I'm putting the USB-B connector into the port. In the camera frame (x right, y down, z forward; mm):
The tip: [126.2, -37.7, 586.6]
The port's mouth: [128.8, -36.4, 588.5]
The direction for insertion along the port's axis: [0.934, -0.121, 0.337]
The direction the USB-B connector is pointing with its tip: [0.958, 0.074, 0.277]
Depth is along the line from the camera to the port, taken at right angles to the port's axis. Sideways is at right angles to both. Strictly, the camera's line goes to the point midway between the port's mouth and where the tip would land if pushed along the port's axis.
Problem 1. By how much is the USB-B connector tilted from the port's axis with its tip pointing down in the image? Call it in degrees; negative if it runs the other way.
11
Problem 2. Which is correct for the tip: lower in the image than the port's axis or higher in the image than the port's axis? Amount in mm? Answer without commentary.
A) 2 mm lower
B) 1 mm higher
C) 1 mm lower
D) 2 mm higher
D
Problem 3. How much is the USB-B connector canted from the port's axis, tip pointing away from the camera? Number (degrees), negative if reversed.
-4
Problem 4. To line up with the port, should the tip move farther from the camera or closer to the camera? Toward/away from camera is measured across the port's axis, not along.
farther
